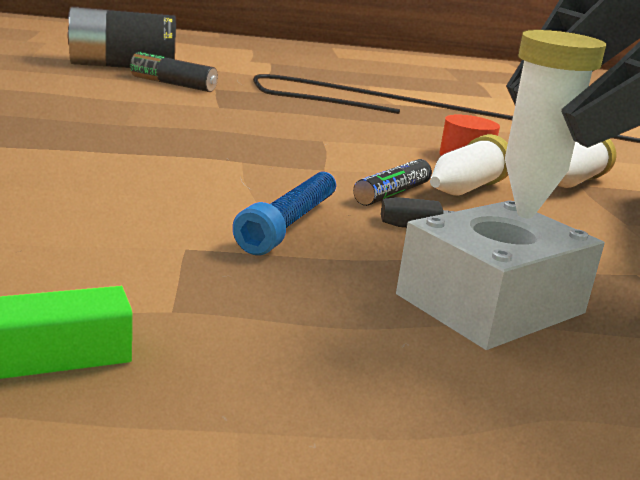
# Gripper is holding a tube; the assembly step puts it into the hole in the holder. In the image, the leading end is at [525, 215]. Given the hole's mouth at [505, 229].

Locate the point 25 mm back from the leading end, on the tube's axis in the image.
[543, 132]

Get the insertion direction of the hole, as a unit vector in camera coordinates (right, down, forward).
[-0.11, 0.91, 0.39]

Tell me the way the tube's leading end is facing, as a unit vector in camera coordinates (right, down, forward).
[-0.08, 0.90, 0.43]

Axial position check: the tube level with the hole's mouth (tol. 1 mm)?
no

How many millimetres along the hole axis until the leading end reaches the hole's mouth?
4.1 mm

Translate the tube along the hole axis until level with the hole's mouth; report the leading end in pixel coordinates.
[522, 228]

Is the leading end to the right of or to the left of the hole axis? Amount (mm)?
4.5 mm right

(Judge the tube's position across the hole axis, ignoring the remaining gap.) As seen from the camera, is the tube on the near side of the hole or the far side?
far

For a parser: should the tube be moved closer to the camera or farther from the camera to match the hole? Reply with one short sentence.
It should be moved closer to the camera.
